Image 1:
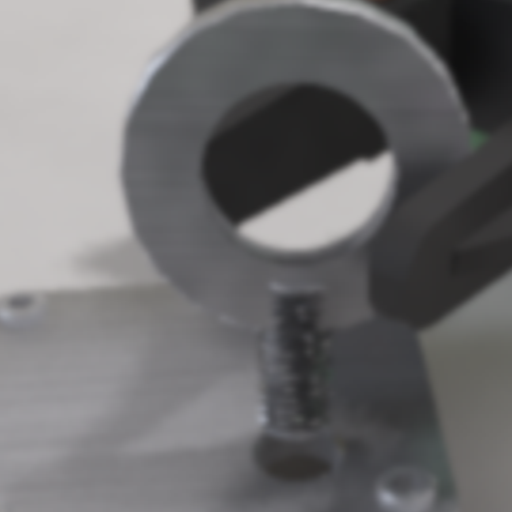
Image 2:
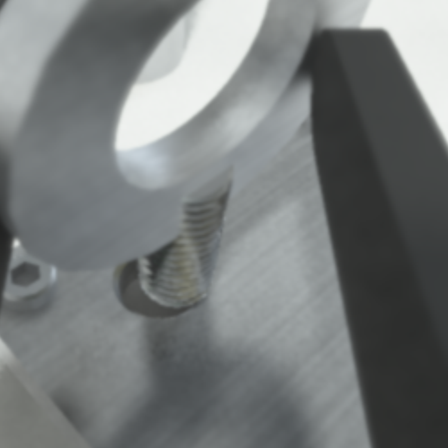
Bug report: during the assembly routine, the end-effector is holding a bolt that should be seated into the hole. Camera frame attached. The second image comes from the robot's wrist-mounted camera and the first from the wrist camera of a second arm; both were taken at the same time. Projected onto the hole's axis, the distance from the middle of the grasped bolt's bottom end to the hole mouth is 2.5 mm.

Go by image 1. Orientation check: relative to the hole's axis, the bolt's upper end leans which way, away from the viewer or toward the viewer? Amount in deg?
9 deg away
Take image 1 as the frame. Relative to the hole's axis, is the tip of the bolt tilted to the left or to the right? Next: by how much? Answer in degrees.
3 deg left
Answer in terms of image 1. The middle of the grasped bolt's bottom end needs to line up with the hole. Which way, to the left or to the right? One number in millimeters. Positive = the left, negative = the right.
0
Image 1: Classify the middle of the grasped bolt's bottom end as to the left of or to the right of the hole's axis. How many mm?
0 mm
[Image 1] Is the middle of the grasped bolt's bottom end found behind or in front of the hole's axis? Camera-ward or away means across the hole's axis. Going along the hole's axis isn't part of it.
behind
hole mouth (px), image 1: [298, 451]
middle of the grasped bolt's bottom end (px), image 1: [294, 422]
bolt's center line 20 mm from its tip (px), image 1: [296, 258]
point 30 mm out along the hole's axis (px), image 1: [288, 220]
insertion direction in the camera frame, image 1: [-0.02, 0.82, 0.58]
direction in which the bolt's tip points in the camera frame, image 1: [-0.06, 0.90, 0.44]
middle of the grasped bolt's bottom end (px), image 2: [175, 273]
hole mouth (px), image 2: [161, 278]
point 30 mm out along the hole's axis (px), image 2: [155, 42]
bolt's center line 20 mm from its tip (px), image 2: [190, 150]
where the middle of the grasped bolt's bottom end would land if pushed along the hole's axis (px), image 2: [175, 288]
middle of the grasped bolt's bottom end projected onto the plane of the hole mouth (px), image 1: [295, 439]
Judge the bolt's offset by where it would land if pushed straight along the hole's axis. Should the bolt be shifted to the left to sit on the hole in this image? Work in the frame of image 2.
Yes
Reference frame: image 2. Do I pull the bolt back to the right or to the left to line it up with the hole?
left
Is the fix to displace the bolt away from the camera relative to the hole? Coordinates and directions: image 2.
Yes
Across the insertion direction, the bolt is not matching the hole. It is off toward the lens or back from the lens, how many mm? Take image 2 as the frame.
Toward the lens, 1 mm.
